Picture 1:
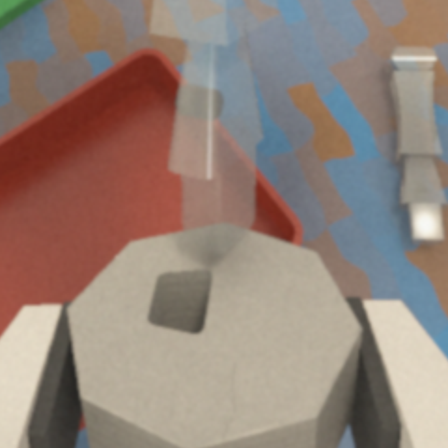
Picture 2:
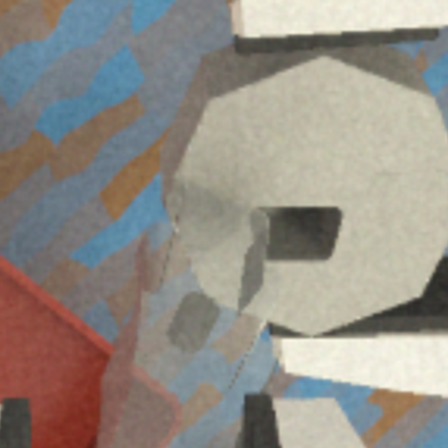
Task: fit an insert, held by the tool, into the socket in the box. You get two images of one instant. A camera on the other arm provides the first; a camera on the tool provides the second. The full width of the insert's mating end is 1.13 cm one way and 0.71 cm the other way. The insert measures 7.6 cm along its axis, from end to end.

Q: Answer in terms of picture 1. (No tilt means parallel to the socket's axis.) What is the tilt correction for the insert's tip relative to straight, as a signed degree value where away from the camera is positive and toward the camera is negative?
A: +8°
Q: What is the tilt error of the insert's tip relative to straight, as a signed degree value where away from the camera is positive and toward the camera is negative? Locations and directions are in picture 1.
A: -8°
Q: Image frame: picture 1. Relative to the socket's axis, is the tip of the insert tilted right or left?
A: Left
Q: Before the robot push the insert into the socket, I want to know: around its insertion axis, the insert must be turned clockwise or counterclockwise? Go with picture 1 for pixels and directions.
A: Counterclockwise
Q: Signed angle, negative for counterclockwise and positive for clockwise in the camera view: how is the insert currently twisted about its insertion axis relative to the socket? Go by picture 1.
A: 22°
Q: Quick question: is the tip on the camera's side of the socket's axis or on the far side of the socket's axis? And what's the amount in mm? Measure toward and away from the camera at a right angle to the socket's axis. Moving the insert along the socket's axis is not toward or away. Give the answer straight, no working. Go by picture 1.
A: 9.2 mm to the far side
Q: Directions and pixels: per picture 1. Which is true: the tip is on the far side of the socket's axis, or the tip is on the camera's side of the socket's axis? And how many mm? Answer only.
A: 9.2 mm to the far side
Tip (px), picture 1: (217, 231)
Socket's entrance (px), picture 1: (180, 299)
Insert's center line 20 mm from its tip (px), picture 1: (217, 103)
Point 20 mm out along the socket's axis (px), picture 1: (171, 179)
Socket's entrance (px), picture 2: (295, 234)
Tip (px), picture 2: (218, 220)
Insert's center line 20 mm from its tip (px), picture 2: (202, 304)
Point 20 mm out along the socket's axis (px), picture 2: (316, 320)
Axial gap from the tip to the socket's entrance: 3.5 mm
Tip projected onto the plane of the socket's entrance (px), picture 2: (216, 206)
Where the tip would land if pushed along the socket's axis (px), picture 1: (218, 250)
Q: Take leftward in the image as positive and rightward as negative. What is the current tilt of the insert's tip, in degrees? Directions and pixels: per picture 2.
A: -8°
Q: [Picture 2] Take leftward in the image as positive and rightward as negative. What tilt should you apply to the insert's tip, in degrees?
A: 8°
